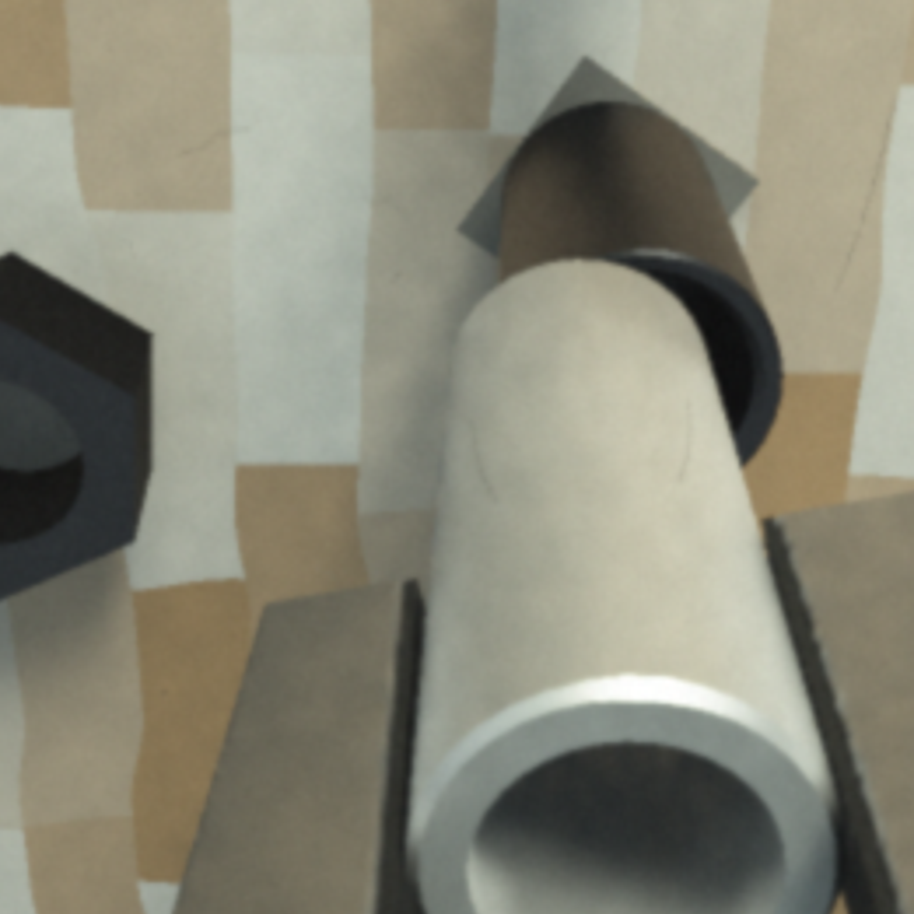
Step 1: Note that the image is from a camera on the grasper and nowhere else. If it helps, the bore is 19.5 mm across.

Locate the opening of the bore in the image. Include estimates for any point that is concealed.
(640, 387)
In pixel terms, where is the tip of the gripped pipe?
(577, 383)
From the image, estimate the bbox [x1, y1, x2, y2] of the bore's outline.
[525, 278, 755, 489]
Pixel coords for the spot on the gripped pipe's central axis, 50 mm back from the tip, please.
(621, 829)
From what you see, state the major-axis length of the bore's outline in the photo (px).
230 px
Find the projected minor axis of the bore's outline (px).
209 px
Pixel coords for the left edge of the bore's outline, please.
(527, 403)
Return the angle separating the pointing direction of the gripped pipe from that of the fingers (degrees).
3.1°
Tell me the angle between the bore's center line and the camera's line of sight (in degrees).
23.6°
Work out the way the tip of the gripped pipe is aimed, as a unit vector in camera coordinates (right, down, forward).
[0.02, -0.41, 0.91]
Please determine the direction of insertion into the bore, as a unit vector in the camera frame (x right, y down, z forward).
[0.02, -0.41, 0.91]
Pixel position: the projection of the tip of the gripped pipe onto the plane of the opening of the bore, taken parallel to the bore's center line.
(568, 291)
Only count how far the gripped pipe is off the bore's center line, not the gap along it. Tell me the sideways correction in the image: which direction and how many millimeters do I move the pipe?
Right, 4.8 mm
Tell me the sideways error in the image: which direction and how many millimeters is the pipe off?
Left, 4.8 mm
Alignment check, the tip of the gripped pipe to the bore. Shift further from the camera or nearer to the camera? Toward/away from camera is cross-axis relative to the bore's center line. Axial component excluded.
Further
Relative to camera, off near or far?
Near
